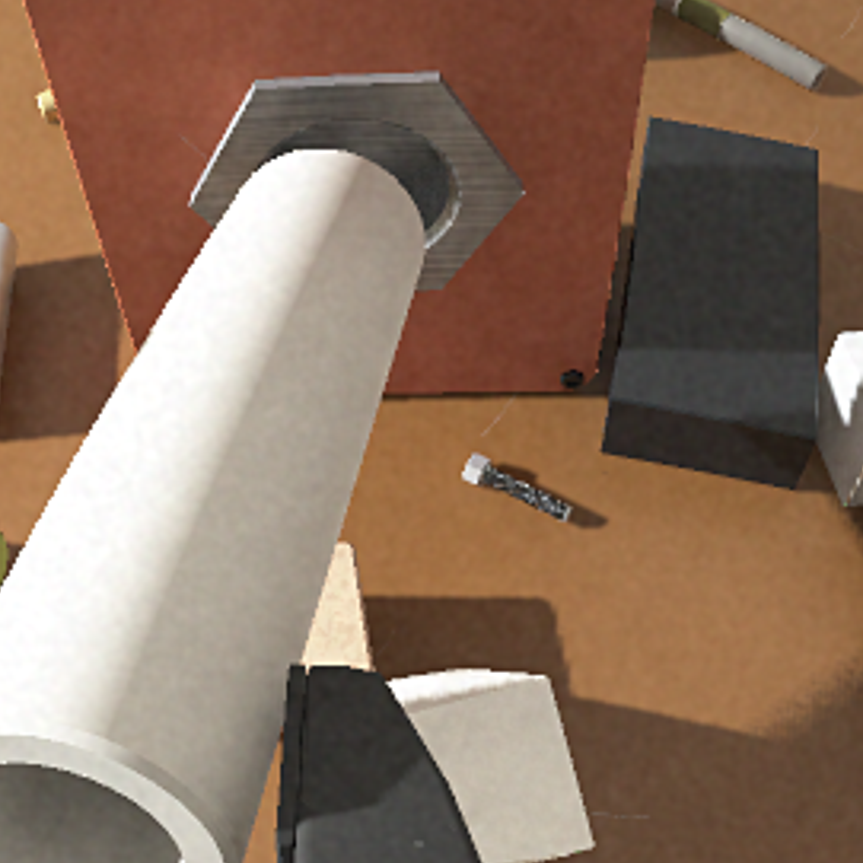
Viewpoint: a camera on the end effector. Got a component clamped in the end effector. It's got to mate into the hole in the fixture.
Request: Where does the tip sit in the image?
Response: (327, 238)
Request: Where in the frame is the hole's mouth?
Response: (356, 196)
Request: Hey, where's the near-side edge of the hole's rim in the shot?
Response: (358, 126)
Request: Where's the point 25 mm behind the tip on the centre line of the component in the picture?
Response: (294, 308)
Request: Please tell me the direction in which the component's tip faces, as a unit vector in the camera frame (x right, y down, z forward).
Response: [0.17, -0.75, 0.64]
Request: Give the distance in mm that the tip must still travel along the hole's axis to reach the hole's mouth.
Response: 19.1 mm
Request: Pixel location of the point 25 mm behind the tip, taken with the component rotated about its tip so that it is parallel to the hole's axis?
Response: (323, 349)
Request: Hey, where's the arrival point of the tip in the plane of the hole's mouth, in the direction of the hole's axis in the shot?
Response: (329, 165)
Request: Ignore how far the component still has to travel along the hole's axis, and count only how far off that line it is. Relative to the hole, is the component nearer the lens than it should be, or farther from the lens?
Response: Nearer
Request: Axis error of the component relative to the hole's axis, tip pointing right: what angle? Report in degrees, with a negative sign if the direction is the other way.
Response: 10.6
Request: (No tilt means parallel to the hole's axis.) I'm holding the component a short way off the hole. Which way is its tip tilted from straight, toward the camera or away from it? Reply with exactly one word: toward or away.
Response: away
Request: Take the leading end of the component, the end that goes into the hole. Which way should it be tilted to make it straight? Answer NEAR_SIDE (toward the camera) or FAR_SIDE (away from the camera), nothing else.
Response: NEAR_SIDE
